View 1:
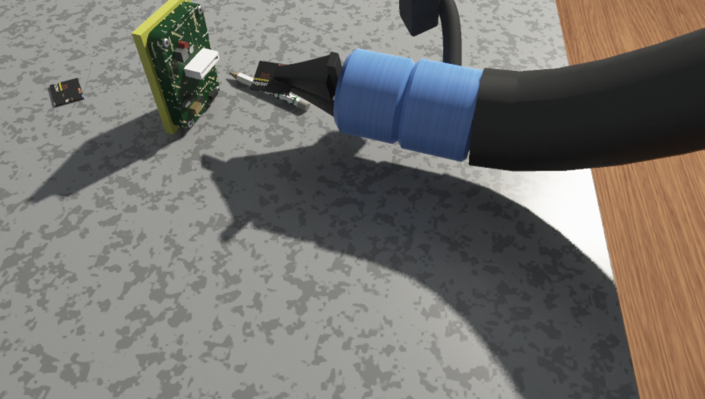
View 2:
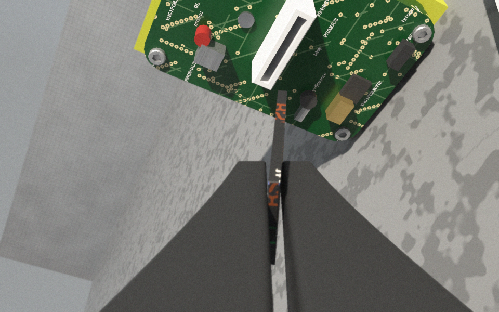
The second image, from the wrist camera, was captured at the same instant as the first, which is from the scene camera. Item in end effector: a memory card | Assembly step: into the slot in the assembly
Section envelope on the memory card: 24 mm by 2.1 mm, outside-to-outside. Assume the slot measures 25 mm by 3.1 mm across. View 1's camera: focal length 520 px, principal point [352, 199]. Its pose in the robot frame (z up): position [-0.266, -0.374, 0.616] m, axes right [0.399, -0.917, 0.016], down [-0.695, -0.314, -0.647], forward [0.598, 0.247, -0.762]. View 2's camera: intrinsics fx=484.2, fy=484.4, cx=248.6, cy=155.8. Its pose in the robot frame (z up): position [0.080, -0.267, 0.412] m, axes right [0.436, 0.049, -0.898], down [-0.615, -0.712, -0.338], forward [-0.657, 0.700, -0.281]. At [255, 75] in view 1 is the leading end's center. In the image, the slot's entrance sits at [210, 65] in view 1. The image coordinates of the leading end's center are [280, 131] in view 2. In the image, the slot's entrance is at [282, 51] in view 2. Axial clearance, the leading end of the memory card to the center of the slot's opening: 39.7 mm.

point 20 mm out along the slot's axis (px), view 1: [233, 70]
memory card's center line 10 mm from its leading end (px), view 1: [266, 76]
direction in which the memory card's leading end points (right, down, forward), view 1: [-0.94, -0.20, 0.27]
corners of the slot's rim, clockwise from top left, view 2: [298, 15], [307, 20], [268, 84], [259, 80]
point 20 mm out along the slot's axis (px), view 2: [285, 87]
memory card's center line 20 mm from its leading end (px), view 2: [275, 185]
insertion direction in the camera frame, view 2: [0.01, -0.66, 0.75]
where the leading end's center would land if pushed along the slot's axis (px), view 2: [276, 51]
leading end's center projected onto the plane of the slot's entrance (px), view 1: [209, 64]
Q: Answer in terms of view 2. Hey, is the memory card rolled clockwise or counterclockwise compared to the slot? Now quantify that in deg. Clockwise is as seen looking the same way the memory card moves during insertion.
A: 26.1 deg counterclockwise
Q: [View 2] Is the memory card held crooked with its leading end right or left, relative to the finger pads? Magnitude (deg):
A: 5.9 deg right
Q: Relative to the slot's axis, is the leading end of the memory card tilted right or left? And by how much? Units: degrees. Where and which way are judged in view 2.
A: 4.8 deg right
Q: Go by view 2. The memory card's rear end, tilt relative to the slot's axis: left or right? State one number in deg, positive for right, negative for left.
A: -4.8
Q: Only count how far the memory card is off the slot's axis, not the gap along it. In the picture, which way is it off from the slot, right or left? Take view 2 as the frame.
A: left
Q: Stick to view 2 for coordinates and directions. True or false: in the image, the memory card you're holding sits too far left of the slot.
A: True
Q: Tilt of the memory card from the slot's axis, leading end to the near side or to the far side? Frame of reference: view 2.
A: far side
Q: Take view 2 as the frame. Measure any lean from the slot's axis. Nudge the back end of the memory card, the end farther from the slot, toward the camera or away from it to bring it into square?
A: Away from it
